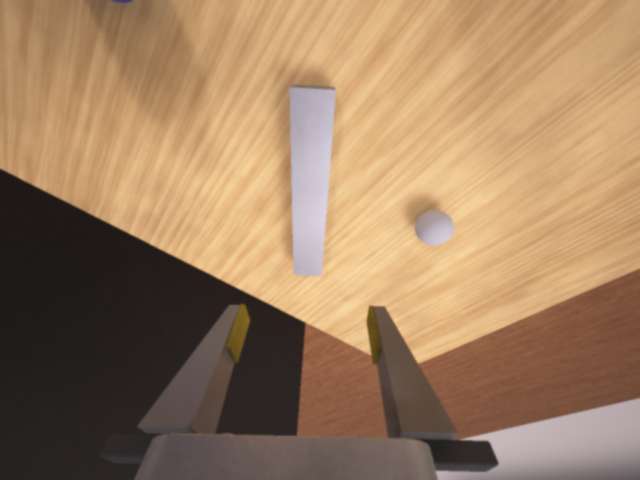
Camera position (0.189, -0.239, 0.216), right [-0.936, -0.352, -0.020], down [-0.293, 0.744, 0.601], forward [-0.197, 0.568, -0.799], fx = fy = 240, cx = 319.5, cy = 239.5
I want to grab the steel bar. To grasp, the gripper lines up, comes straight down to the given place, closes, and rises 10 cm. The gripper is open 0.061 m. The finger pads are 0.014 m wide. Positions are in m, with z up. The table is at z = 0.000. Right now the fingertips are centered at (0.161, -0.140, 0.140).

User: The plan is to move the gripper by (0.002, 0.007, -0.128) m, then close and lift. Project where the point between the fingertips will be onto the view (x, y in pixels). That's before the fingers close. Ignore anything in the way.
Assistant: (311, 202)

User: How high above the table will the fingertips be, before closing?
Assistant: 0.012 m

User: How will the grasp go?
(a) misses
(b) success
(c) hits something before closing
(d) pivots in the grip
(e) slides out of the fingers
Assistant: b
